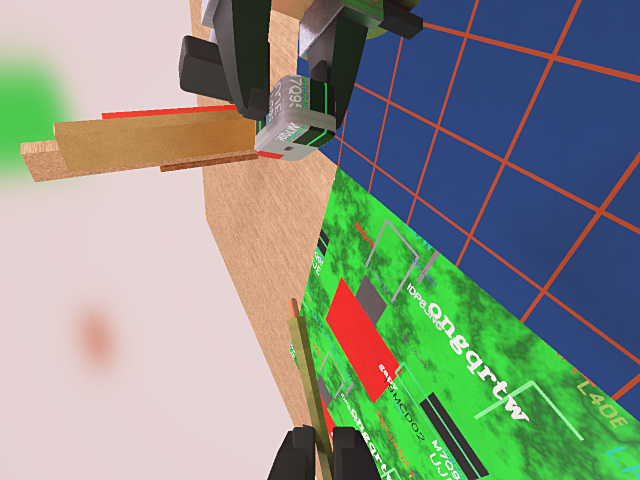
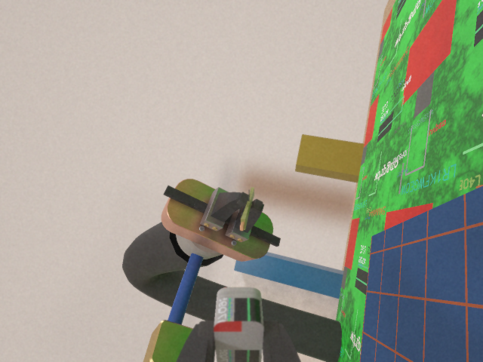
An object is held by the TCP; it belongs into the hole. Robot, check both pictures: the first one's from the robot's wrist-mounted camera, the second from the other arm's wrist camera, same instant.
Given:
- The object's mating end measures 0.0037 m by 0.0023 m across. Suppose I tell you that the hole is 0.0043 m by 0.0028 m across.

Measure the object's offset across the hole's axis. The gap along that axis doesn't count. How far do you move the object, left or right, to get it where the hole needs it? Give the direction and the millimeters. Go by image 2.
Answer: 1 mm left
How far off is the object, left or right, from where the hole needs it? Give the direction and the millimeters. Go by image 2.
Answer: 1 mm right
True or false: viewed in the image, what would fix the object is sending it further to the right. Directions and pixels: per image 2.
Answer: False
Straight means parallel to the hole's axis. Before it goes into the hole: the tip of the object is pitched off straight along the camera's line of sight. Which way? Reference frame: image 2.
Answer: Toward the lens
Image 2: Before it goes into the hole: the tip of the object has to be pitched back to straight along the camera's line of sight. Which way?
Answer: Away from the lens
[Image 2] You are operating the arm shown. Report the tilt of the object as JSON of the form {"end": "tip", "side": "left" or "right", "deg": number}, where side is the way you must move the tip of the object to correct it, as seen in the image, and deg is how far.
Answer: {"end": "tip", "side": "right", "deg": 8}
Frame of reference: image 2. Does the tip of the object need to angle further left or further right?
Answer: Further right
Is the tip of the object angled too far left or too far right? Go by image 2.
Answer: Too far left
